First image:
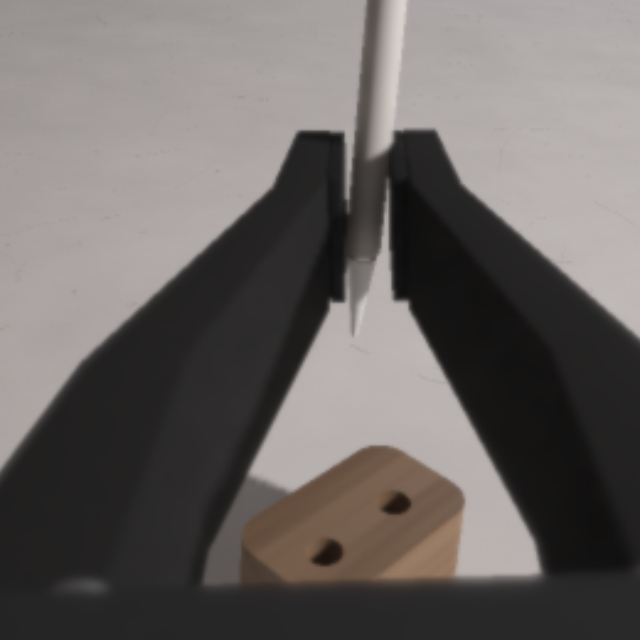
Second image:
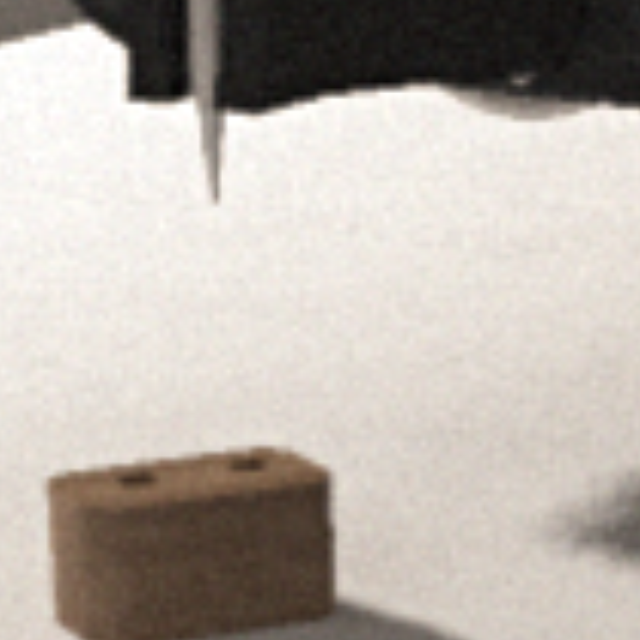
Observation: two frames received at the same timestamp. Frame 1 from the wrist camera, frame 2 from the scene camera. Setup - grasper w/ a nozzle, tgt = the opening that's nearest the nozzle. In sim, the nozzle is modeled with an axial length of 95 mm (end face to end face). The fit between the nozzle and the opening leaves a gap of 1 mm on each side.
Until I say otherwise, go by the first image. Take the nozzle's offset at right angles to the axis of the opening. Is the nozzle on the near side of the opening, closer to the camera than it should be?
No
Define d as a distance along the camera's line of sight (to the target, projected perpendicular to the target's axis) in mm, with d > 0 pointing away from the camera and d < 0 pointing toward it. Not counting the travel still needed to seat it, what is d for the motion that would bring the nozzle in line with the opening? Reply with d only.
-4
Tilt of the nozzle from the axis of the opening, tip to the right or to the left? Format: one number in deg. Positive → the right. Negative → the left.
-1
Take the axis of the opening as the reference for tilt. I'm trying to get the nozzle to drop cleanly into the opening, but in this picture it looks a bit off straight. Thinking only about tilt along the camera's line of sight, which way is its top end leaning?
Toward the camera
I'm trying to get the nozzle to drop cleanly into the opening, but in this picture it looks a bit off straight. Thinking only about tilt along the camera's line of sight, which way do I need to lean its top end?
Away from the camera
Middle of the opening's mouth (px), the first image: [324, 551]
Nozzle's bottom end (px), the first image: [354, 335]
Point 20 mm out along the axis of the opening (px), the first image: [330, 460]
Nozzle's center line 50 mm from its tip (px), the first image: [381, 58]
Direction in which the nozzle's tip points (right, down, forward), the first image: [-0.10, 0.92, 0.37]
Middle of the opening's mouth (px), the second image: [249, 465]
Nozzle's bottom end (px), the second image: [214, 204]
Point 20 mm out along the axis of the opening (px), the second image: [245, 344]
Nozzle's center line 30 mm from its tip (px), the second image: [207, 10]
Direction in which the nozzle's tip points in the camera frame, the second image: [0.02, 0.97, 0.24]
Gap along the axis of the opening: 43 mm
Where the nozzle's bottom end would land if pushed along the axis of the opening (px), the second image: [224, 469]
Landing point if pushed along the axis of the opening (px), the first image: [339, 536]
